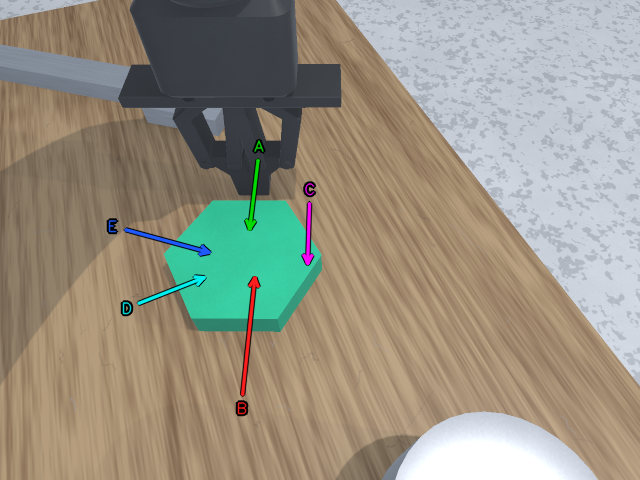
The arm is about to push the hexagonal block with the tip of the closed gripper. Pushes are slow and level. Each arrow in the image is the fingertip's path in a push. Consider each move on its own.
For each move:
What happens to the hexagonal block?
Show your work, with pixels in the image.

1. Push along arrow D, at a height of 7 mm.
Center of mass: (244, 262)
Path: (139, 303) to (203, 277)
Looking along the push, its line passes 1 mm left of the center of mass.
That leaves almost no lever to turn it.
Answer: It slides along with almost no turn.

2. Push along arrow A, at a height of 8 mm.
Center of mass: (244, 262)
Path: (258, 160) to (249, 228)
The line of the push goes through the center of mass.
That leaves almost no lever to turn it.
Answer: It slides along with almost no turn.
